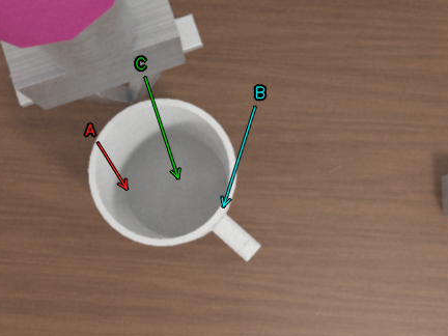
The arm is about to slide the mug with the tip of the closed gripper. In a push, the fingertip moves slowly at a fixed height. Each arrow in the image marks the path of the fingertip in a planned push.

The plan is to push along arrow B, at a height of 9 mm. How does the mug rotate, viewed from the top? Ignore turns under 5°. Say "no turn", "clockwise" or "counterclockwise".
clockwise
